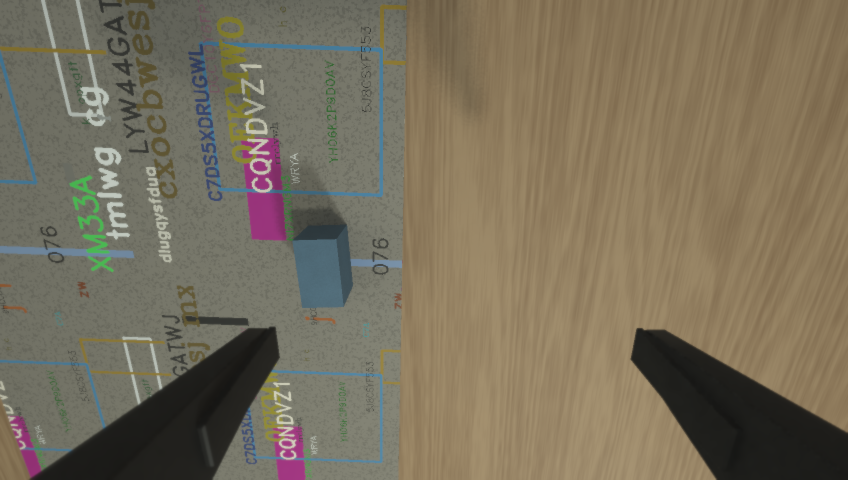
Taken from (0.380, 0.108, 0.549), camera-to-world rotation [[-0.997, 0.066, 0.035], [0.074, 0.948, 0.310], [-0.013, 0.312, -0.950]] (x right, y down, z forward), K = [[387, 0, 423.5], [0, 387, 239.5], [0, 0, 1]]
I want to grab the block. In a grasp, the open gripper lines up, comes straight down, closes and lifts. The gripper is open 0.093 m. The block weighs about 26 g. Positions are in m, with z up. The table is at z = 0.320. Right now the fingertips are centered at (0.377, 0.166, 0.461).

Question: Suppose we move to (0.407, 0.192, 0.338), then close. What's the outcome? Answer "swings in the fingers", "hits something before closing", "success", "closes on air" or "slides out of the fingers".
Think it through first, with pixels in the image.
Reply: Open fingertips: (314, 266) and (471, 266)
Their height above the table: 0.018 m
Way in: a finger hits the block at (305, 265).
Answer: hits something before closing

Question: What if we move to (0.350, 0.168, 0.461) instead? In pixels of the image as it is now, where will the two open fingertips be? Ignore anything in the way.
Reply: (379, 345) and (735, 346)

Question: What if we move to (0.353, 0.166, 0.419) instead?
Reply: (386, 272) and (641, 273)
